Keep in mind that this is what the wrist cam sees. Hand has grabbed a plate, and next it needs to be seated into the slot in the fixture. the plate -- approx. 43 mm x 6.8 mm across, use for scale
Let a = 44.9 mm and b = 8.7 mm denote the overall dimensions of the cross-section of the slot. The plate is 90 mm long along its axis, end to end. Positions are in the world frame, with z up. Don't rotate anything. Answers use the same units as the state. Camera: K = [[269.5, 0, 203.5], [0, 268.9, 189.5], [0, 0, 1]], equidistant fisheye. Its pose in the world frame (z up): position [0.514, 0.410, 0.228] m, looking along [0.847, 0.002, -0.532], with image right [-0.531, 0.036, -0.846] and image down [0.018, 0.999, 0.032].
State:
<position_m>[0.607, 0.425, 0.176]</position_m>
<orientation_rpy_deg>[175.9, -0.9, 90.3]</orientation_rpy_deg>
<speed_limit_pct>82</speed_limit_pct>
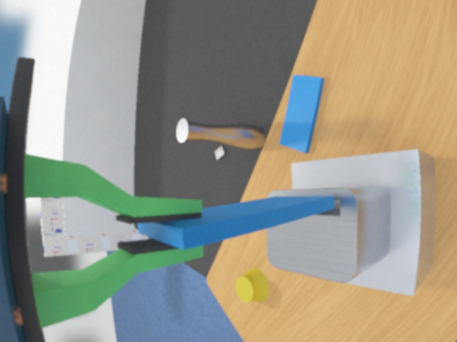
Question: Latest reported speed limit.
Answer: 82%
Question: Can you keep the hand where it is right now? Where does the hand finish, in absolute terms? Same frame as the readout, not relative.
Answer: [0.607, 0.425, 0.176]
